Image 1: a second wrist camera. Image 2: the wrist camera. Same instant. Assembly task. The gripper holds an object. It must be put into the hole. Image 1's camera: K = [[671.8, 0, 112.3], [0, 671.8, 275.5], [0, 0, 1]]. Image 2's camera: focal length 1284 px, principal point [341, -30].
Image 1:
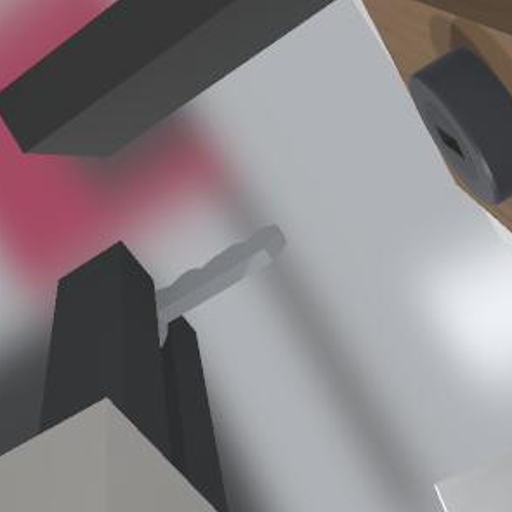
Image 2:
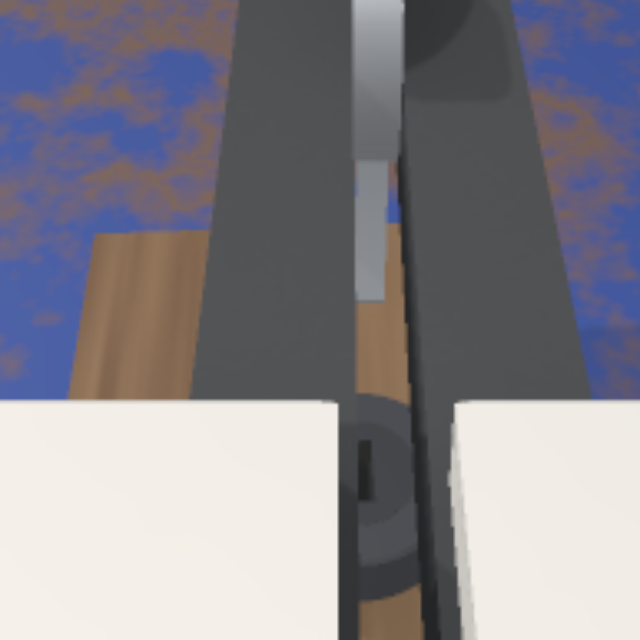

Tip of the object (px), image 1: [281, 233]
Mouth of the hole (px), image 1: [449, 141]
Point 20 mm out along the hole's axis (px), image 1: [318, 218]
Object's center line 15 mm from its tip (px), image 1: [195, 284]
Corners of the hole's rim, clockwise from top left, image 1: [434, 123], [456, 140], [466, 160], [443, 142]
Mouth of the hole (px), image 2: [357, 471]
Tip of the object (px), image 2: [368, 295]
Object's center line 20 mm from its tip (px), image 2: [372, 132]
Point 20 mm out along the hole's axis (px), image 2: [358, 337]
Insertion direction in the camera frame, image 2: [0.00, 0.85, 0.52]
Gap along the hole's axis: 25.5 mm
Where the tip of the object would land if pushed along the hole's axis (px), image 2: [366, 470]
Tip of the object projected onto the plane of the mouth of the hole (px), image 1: [447, 135]
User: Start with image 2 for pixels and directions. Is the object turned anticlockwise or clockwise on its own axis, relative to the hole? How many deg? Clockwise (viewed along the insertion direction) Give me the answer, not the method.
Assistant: 3° clockwise
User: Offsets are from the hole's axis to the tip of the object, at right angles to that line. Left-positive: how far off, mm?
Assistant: -0.9 mm
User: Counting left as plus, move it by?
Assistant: 0.9 mm
